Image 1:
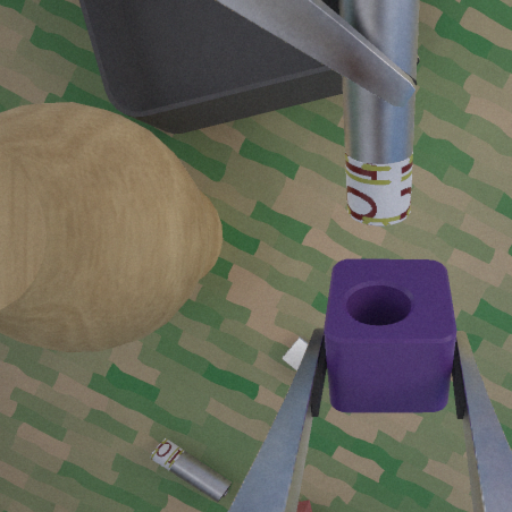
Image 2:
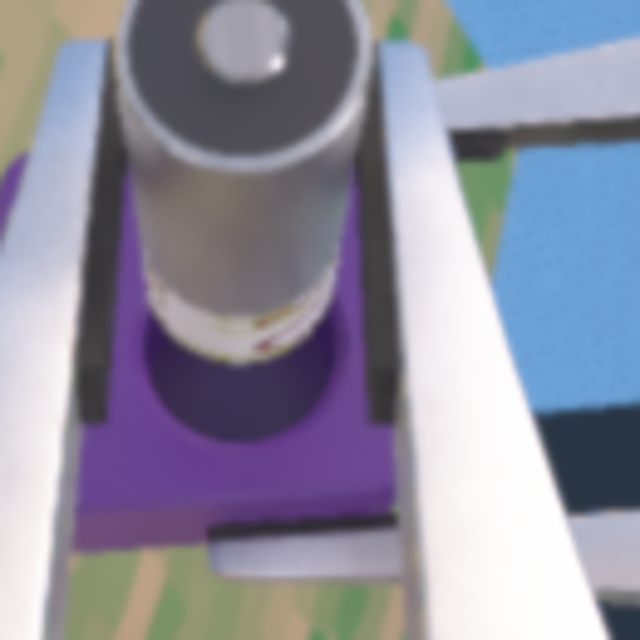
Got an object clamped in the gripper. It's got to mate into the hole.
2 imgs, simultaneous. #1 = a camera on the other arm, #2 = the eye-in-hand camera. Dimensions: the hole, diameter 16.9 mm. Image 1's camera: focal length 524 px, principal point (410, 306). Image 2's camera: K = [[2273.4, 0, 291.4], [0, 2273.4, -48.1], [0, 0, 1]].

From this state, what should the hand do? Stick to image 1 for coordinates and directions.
It's lined up and straight, so slide it straight in.
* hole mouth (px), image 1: (378, 301)
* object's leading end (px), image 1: (379, 211)
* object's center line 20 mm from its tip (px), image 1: (379, 123)
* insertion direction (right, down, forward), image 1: [-0.04, 0.78, 0.62]
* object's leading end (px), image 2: (239, 268)
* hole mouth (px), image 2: (240, 343)
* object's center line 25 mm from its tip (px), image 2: (241, 174)
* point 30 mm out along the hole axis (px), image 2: (239, 255)
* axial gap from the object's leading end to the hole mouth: 26 mm
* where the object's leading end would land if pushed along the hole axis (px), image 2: (240, 343)
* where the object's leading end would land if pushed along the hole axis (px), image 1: (378, 301)

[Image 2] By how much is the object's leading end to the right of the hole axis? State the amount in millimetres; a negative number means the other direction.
0
